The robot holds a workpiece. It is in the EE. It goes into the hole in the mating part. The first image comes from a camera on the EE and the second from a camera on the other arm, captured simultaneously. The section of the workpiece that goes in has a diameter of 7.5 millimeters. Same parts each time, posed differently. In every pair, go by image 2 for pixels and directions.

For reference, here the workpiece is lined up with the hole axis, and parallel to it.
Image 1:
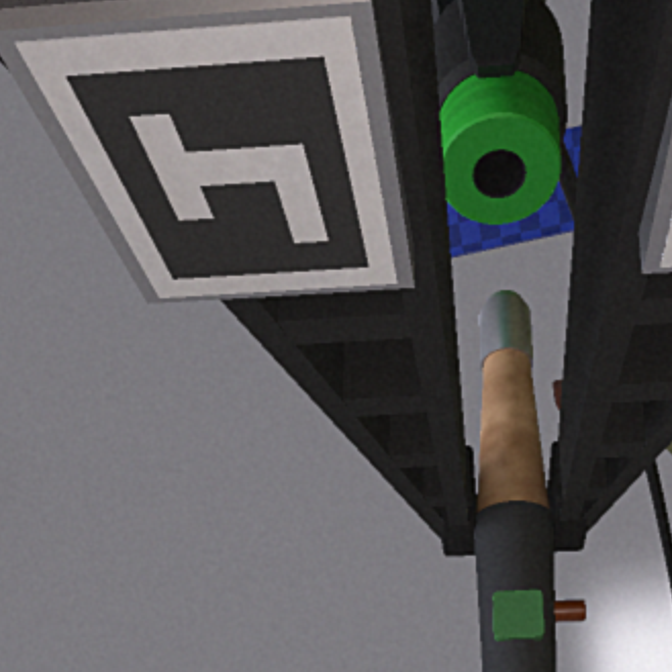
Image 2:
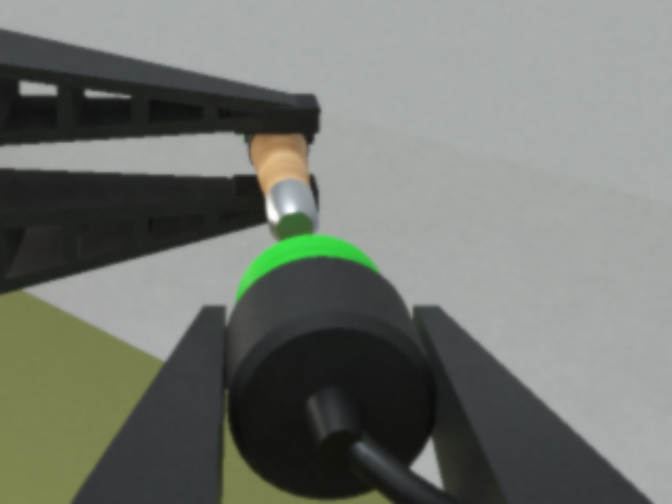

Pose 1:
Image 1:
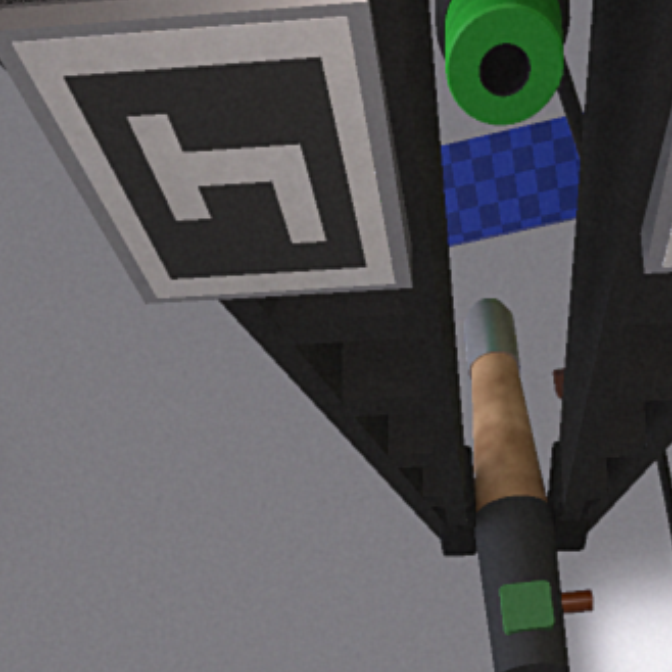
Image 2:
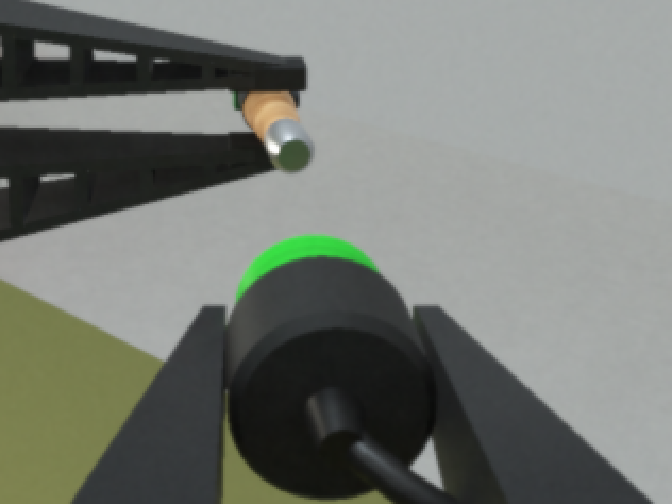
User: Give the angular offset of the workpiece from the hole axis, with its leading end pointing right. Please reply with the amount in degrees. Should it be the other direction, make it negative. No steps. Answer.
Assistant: 4
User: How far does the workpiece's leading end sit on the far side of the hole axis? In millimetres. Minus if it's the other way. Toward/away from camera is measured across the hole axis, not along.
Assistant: -3.6
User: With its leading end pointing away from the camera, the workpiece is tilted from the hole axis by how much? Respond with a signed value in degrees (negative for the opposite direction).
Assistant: -3
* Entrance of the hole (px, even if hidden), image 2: [311, 304]
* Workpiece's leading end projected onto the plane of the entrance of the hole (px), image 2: [323, 273]

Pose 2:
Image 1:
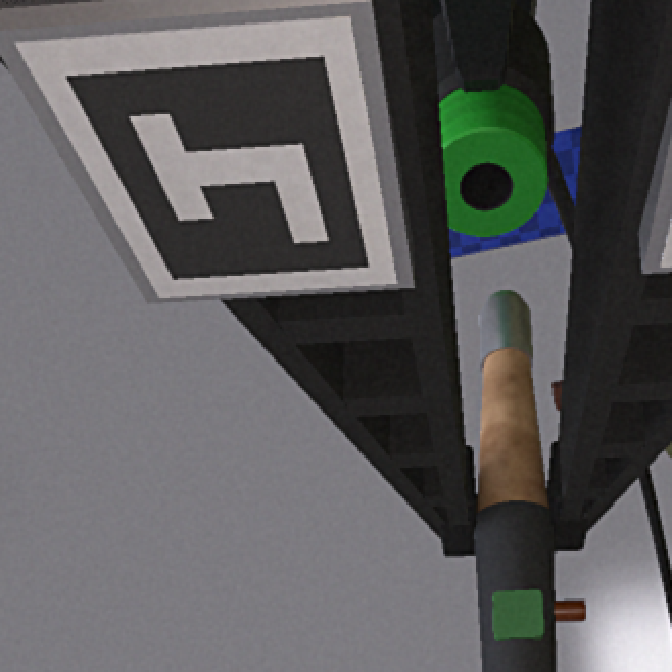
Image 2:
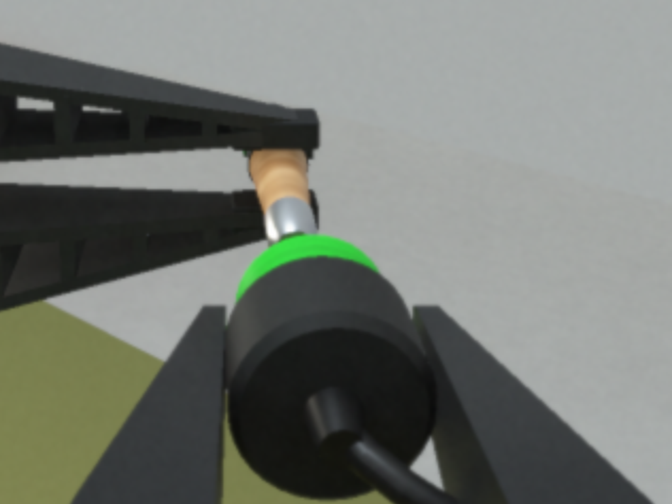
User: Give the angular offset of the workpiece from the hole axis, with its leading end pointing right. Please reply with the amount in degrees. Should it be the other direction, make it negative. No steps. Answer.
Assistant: 0
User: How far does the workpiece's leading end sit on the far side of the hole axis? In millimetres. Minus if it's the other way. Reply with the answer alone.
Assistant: 2.0
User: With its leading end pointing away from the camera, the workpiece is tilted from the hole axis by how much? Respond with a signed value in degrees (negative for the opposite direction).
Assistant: 0
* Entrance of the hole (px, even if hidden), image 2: [311, 304]
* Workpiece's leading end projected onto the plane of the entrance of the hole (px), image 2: [309, 319]
